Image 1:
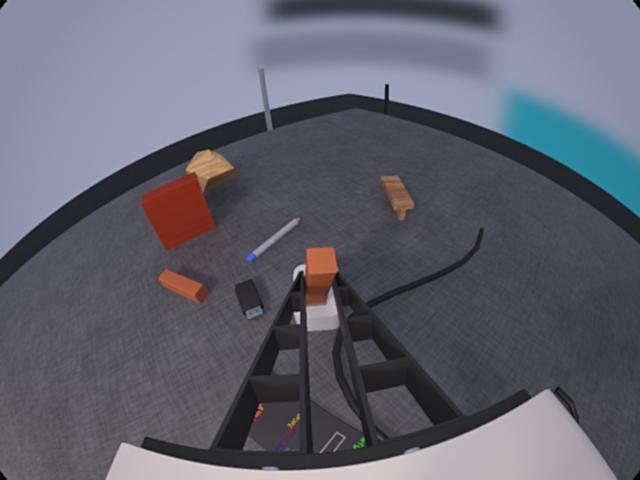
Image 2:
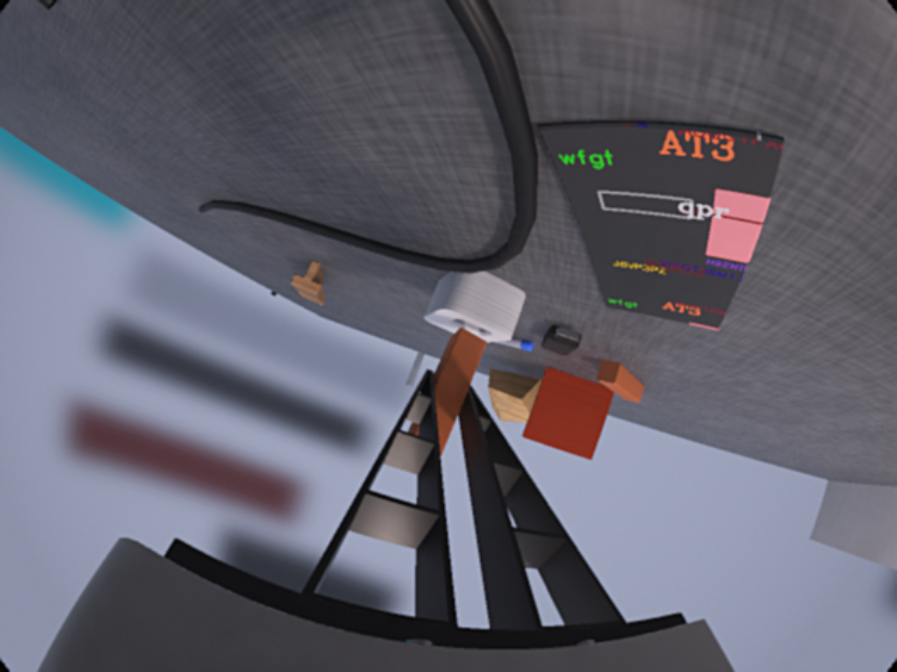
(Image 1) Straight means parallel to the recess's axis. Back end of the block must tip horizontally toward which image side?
Left
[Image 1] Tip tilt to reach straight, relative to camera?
18° toward the camera.
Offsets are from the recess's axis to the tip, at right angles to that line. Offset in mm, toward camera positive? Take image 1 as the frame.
3.5 mm
